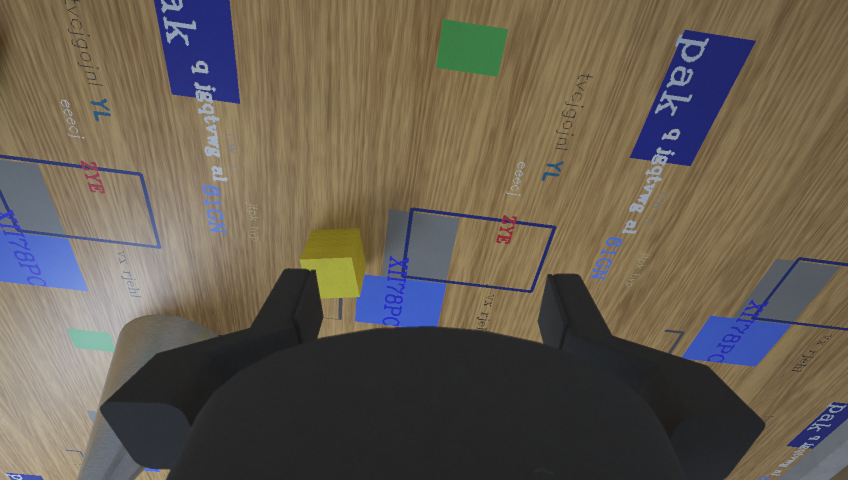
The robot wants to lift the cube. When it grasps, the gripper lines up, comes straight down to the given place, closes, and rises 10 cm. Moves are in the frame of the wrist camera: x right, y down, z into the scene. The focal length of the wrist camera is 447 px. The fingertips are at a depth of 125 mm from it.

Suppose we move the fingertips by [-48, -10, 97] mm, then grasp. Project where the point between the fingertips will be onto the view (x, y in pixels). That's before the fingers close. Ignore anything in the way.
[330, 251]

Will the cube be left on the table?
No

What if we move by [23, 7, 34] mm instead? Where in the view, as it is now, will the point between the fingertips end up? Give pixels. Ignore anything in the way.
[494, 304]

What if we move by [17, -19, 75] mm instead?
[465, 233]
